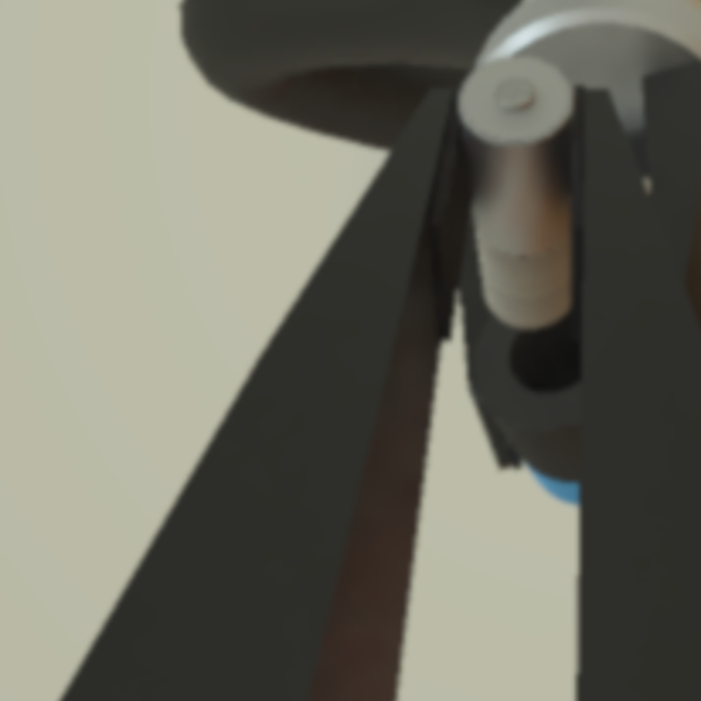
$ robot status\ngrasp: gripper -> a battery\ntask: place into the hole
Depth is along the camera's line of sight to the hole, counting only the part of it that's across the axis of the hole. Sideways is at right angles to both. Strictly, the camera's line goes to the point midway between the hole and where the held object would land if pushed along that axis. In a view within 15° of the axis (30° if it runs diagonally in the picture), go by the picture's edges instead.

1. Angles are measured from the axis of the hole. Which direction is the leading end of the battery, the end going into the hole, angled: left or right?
left

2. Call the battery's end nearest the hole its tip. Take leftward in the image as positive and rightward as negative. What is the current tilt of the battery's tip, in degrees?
12°

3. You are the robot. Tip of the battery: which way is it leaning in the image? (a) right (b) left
b

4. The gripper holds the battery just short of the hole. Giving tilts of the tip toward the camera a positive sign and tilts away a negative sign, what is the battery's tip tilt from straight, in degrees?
-12°

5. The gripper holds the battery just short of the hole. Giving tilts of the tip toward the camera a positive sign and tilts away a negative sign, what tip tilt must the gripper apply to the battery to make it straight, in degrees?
+12°

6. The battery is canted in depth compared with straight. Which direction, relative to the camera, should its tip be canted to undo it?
Toward the camera

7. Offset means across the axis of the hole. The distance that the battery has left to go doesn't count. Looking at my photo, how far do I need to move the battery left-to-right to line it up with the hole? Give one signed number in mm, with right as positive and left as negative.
-2 mm
